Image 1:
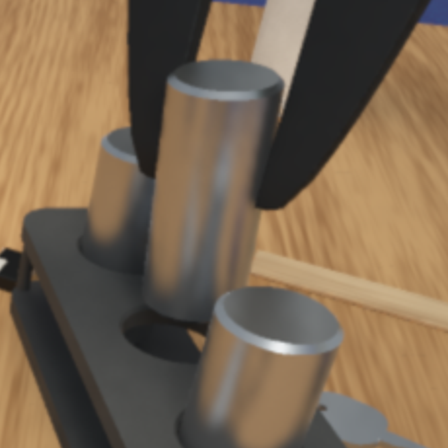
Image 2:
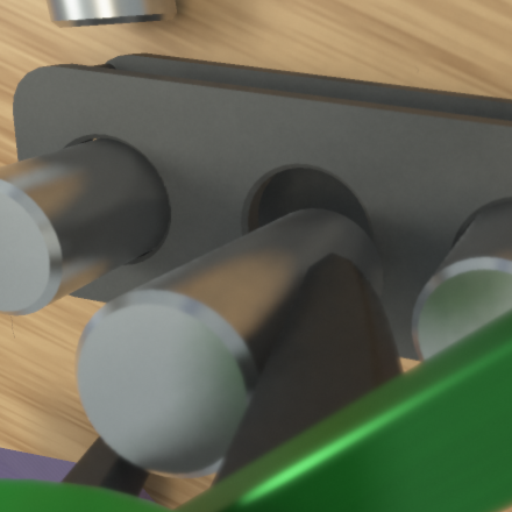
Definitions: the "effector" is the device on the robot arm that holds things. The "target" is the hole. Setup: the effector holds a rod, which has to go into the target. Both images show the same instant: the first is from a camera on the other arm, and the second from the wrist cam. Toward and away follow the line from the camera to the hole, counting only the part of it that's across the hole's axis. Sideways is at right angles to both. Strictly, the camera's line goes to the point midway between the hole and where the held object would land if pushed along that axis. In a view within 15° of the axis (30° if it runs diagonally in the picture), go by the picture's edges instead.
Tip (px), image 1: (192, 301)
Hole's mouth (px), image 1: (174, 332)
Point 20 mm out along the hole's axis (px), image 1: (190, 274)
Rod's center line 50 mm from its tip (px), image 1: (216, 142)
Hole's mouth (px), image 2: (306, 233)
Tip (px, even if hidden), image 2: (321, 271)
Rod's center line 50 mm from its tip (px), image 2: (220, 347)
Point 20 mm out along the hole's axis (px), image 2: (268, 260)
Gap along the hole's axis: 7 mm
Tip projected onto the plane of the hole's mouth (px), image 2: (332, 262)
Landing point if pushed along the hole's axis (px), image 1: (187, 320)

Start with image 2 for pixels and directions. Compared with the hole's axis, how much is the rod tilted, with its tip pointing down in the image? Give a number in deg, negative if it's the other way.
5

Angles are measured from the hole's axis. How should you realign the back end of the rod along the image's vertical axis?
Tilt it down

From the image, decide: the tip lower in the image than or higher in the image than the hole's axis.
Lower

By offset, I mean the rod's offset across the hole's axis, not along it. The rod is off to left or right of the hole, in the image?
Right

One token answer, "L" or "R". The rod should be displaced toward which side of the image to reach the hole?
L
